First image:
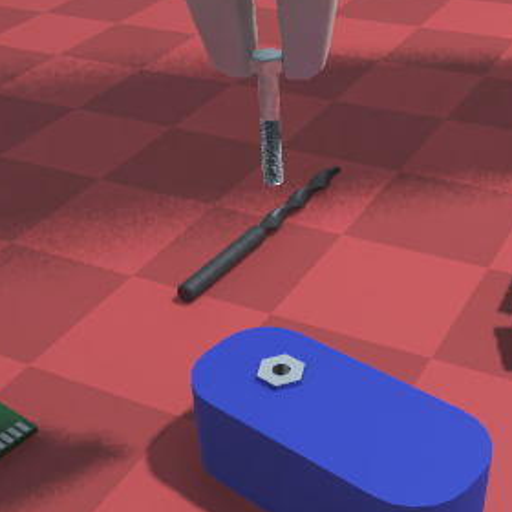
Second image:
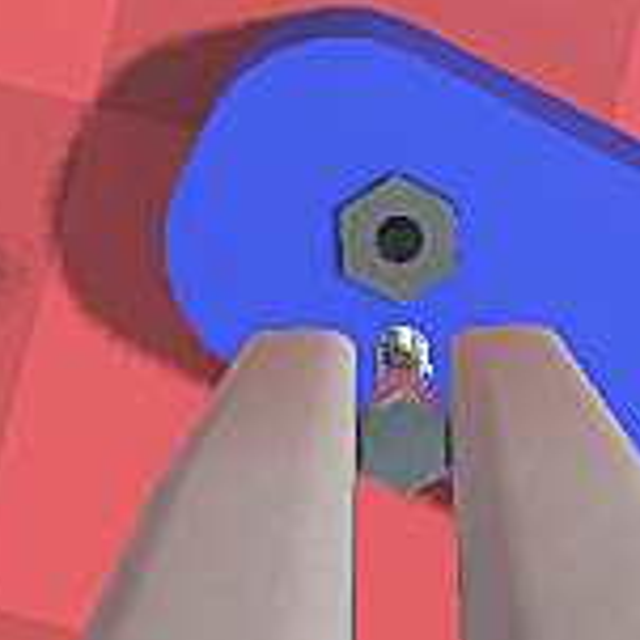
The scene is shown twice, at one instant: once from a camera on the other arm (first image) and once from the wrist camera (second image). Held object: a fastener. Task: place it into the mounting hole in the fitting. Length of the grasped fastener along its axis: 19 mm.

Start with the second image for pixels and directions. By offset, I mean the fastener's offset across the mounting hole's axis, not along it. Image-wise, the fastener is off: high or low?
High
